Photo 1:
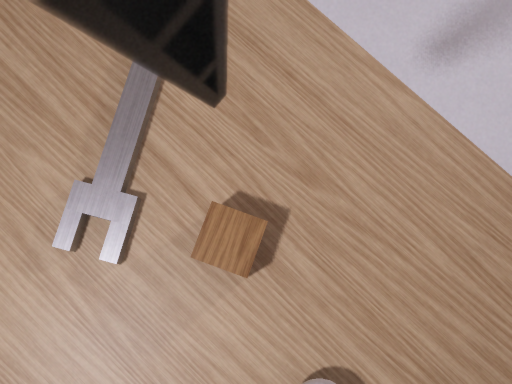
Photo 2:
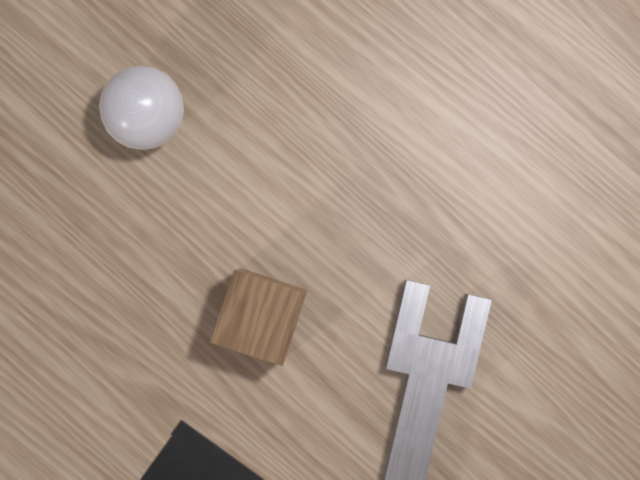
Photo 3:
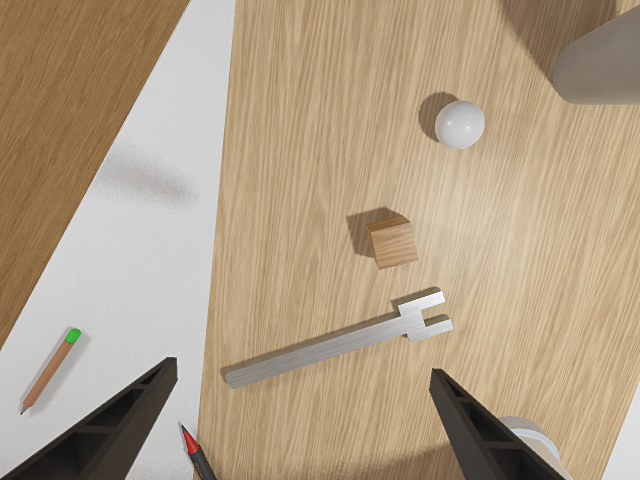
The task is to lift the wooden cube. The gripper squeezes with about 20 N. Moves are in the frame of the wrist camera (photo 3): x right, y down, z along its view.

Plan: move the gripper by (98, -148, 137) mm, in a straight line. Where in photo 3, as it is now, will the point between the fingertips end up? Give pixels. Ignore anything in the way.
(445, 106)

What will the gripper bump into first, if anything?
Nothing

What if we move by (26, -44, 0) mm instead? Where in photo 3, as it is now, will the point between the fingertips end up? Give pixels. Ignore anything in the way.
(373, 259)

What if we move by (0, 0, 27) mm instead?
(307, 353)

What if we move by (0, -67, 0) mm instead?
(304, 197)

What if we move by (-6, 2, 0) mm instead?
(288, 379)
